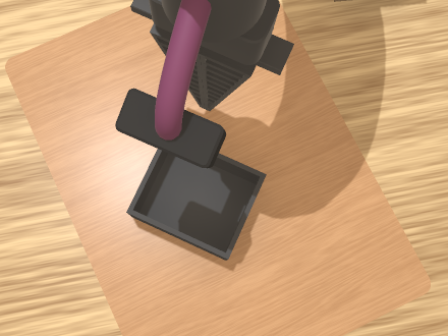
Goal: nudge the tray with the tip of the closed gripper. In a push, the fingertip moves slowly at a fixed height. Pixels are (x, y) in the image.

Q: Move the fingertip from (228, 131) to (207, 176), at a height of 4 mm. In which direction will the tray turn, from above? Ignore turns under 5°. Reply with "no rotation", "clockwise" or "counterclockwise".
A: no rotation
